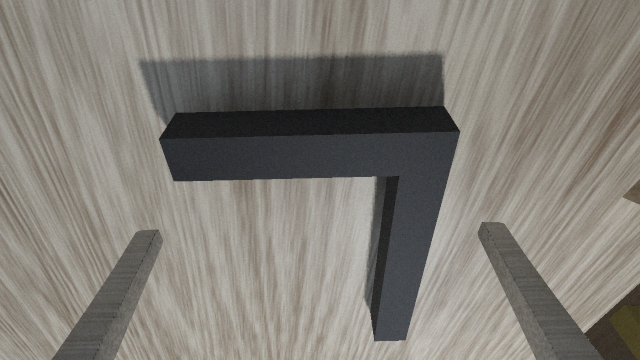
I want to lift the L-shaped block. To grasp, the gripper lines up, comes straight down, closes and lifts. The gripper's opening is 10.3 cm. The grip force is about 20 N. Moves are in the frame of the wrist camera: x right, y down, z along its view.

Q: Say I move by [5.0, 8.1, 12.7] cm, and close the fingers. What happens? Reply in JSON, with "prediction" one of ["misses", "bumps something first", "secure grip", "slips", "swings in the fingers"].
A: {"prediction": "secure grip"}

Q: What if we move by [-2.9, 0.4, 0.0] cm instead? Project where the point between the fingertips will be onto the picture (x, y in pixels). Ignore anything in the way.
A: [229, 243]

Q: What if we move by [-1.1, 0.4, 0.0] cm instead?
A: [287, 244]

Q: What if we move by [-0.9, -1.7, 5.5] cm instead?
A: [300, 180]

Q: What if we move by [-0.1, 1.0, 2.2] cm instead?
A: [318, 248]
